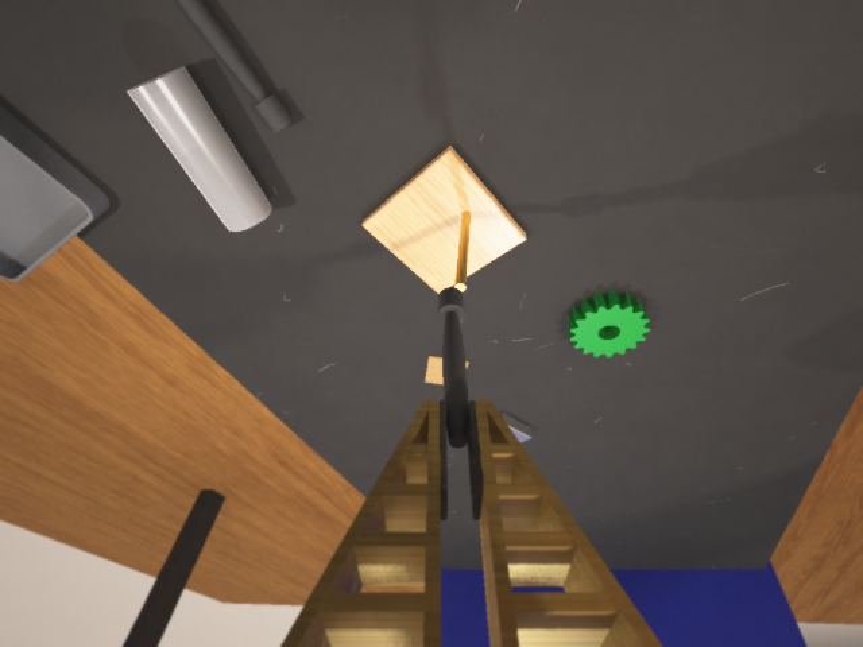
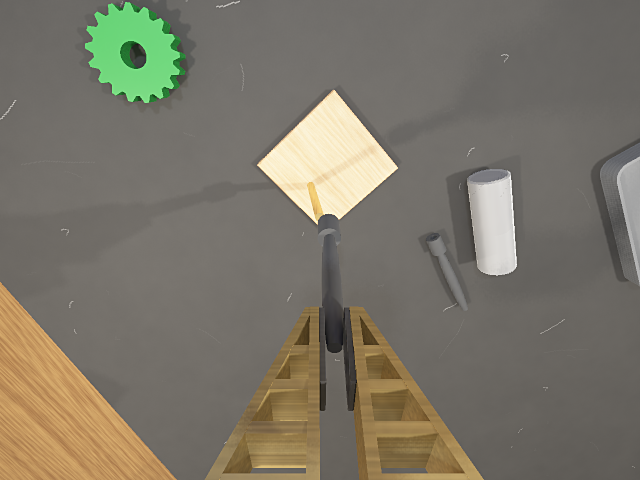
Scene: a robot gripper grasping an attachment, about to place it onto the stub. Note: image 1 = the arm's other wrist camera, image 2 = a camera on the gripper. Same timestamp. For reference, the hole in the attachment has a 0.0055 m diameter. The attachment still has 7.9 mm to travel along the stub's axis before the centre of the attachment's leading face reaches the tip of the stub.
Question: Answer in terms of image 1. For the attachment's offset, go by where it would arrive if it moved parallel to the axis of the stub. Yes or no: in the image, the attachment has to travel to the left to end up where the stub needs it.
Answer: No
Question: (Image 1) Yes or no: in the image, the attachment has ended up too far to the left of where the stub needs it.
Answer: Yes
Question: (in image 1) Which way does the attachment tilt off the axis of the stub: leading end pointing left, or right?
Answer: left
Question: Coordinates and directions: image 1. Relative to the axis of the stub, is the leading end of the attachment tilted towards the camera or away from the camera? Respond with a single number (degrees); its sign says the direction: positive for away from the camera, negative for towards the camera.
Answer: 11
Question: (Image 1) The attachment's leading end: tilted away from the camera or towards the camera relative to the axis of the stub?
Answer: away
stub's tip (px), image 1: (460, 287)
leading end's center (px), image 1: (450, 298)
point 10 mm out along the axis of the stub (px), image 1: (458, 302)
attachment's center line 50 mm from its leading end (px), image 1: (454, 373)
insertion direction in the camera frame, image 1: [0.09, -0.70, 0.71]
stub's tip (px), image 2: (319, 217)
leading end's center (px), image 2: (328, 222)
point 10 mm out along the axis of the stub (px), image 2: (321, 224)
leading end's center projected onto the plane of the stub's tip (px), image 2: (326, 217)
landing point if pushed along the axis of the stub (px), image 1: (451, 286)
